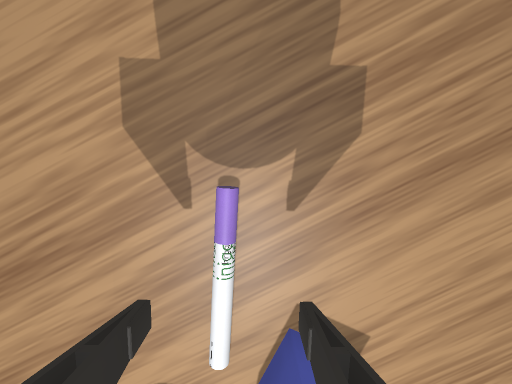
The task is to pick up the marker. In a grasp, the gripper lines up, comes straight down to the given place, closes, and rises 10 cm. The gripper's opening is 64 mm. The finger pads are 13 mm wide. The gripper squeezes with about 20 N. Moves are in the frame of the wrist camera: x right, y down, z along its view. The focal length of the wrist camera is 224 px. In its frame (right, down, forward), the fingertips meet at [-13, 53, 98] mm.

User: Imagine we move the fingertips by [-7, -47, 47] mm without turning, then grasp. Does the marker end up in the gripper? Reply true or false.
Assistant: false

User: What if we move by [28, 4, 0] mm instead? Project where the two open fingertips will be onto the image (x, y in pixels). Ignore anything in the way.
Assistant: [215, 323] and [361, 324]

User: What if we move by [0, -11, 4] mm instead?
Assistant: [155, 284] and [297, 286]

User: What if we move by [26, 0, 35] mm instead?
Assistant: [223, 281] and [331, 282]
